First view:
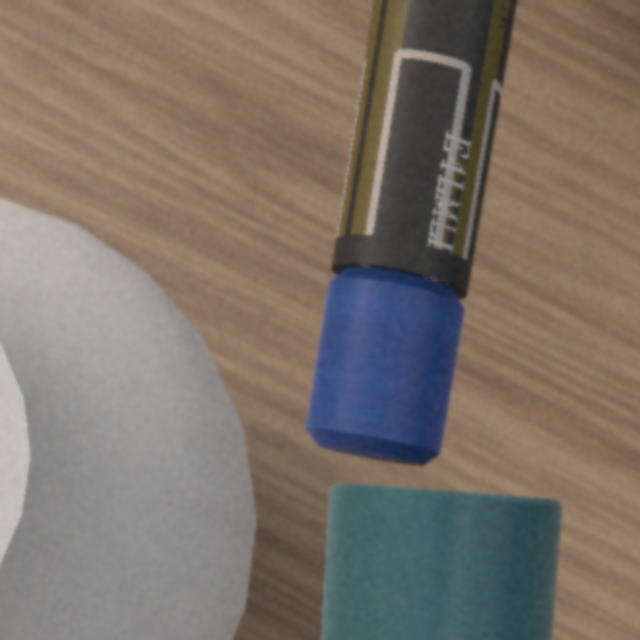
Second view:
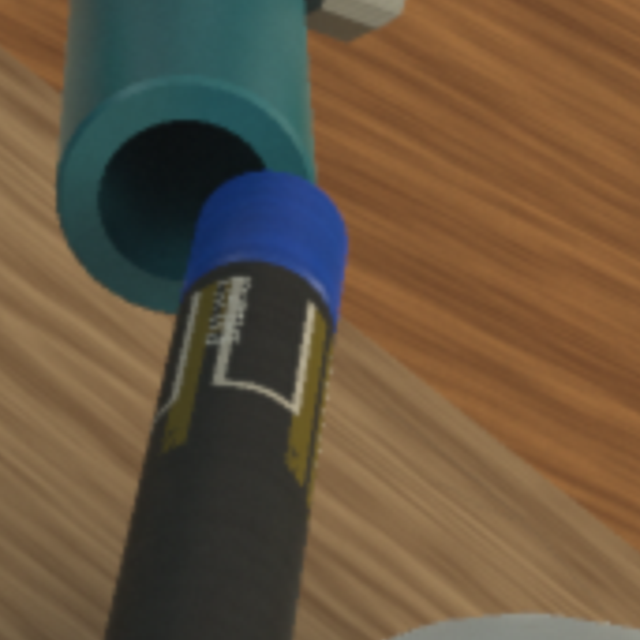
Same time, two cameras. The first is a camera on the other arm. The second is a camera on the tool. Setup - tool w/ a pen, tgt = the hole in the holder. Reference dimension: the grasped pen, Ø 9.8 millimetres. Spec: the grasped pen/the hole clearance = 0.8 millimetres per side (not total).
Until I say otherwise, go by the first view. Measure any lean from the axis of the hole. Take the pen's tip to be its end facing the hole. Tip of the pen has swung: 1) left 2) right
1
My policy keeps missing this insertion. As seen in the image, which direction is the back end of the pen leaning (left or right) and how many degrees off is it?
Right, 6 degrees
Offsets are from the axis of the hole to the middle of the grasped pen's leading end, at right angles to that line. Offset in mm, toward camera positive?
1 mm
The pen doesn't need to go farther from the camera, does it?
Yes, it does.
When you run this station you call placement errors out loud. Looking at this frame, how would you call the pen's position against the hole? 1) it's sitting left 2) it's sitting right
1
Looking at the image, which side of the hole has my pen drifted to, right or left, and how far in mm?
Left, 6 mm
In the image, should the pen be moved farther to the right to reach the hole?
Yes
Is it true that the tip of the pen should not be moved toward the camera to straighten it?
Yes
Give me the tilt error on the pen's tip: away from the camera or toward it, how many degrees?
Toward the camera, 2°
